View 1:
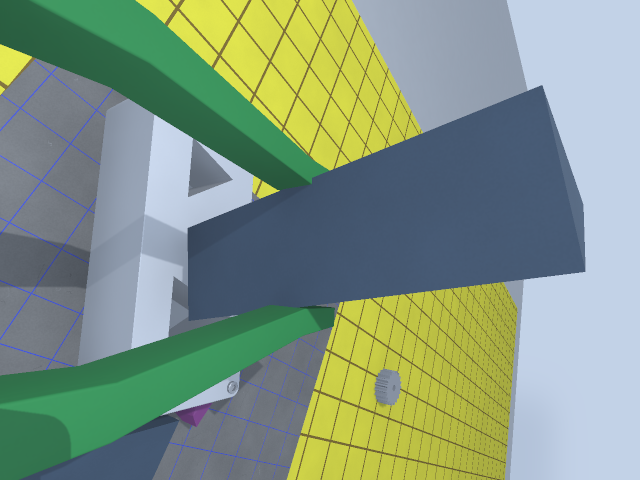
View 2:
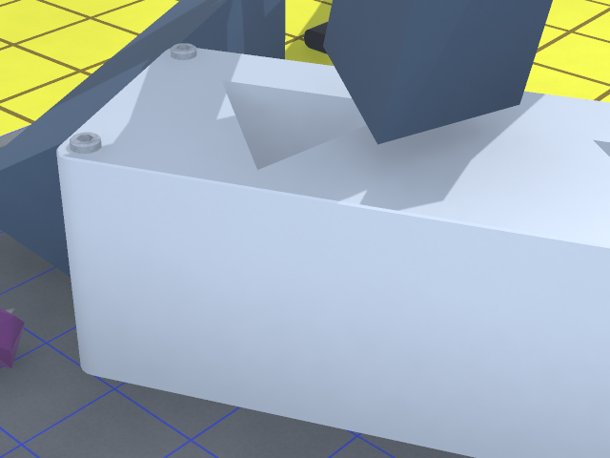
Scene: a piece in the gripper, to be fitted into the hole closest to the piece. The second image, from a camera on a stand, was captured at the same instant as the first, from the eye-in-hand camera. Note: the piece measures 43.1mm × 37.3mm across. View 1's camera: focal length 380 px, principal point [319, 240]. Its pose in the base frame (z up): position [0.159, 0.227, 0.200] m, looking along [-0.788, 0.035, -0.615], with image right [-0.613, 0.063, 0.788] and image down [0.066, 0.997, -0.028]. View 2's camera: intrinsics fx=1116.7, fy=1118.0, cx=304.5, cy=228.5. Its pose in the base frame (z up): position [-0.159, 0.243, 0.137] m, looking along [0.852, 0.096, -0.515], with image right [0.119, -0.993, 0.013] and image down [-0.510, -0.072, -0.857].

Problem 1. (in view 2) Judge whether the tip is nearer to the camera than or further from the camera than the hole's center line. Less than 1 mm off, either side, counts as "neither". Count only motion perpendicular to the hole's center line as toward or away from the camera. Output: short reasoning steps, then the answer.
View 2: tip at [407, 95], hole at [297, 116]
View 1: tip at [211, 274], hole at [193, 322]
Let g be the gap along the axis, d the offset away from view 2's camera, and s the offset to the right in view 2
s ≈ 22.4 mm
In view 2 it looks 4.4 mm out along the axis: 0.9 g + 0.43 d - 0.02 s = 4.4
In view 1 it looks 2.7 mm out along the axis: 0.57 g - 0.74 d - 0.36 s = 2.7
Solving: g = 9.0 mm, d = -7.6 mm
Answer: Nearer

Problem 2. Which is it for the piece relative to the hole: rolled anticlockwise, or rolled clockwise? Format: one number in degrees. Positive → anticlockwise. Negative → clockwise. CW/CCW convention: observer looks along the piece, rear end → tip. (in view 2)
0

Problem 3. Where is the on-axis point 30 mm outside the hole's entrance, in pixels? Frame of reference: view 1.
[233, 329]

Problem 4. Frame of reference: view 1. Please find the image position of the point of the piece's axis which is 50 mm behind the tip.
[283, 256]

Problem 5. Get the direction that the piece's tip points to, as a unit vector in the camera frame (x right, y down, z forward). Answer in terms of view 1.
[-0.76, 0.20, 0.62]

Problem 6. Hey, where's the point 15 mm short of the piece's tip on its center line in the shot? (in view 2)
[425, 25]

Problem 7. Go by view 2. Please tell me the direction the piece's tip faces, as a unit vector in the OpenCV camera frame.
[-0.18, 0.84, 0.51]

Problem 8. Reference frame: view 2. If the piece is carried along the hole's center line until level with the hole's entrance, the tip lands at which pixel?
[404, 136]

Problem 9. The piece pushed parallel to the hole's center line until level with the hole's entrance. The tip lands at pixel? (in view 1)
[200, 273]

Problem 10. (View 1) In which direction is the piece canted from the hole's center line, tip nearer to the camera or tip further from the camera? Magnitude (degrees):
Further, 3 degrees

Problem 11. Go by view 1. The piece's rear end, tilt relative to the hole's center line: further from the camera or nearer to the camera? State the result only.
Nearer
